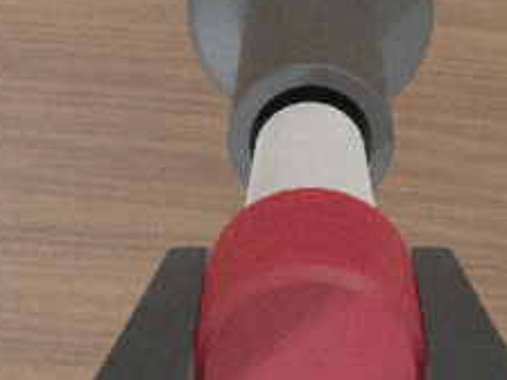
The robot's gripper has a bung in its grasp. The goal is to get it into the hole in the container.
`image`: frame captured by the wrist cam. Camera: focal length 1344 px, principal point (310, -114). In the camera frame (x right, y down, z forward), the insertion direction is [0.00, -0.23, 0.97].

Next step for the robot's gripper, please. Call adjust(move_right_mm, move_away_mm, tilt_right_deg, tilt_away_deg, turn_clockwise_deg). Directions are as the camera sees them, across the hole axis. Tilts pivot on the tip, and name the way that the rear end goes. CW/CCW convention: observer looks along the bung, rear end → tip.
adjust(0.1, -0.1, 0, 0, 0)
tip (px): (309, 153)
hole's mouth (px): (310, 143)
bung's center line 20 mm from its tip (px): (309, 237)
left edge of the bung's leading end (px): (255, 153)
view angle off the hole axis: 24°
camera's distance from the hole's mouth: 15.8 cm
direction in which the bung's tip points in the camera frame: [0.00, -0.23, 0.97]
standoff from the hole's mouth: 3 mm
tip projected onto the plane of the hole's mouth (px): (309, 144)
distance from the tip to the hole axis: 0 mm
